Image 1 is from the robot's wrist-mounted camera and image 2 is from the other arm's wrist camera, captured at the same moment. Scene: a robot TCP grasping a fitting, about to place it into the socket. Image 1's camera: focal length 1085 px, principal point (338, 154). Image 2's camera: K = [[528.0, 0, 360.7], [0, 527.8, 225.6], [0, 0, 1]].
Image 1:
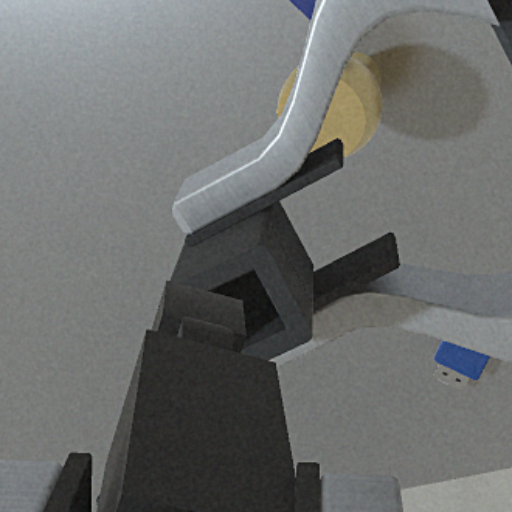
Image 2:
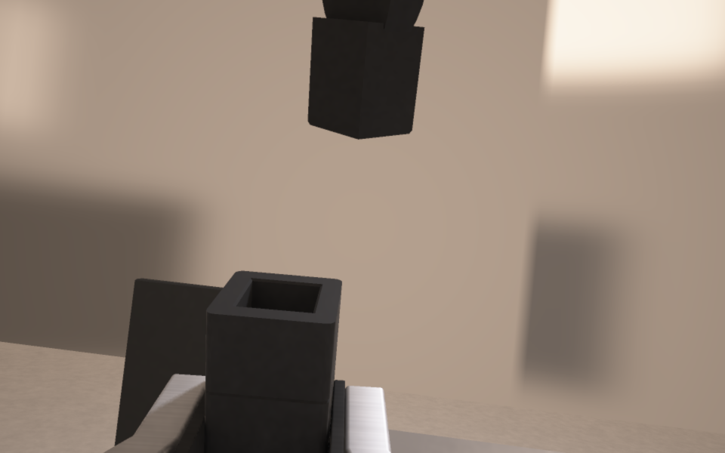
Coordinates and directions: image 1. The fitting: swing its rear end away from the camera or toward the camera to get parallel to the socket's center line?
Away
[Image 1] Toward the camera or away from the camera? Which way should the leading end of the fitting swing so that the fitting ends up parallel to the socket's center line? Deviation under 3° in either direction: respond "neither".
Toward
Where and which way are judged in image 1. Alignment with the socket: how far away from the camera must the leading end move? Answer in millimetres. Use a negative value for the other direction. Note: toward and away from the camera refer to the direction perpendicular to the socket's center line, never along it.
8
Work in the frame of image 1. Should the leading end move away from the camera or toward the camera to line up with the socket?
Away
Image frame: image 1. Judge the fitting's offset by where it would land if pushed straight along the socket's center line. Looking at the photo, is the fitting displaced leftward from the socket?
Yes
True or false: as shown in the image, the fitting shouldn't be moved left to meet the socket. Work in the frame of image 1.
True
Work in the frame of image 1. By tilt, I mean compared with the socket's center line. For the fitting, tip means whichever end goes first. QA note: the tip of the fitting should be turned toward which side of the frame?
Right
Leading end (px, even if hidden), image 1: (193, 325)
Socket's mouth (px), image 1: (239, 315)
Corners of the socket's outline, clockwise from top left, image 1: (191, 300), (254, 270), (286, 329), (224, 358)
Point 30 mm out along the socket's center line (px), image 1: (222, 405)
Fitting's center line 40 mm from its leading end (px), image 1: (189, 469)
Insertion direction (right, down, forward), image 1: [-0.02, -0.24, 0.97]
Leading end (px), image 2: (359, 129)
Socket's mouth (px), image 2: (280, 294)
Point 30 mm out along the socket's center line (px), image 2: (291, 86)
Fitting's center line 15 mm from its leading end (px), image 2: (369, 10)
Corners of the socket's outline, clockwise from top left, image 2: (252, 278), (320, 284), (312, 312), (235, 305)
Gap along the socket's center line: 25 mm
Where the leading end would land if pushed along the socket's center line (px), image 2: (345, 301)
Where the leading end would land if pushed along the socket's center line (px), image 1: (212, 260)
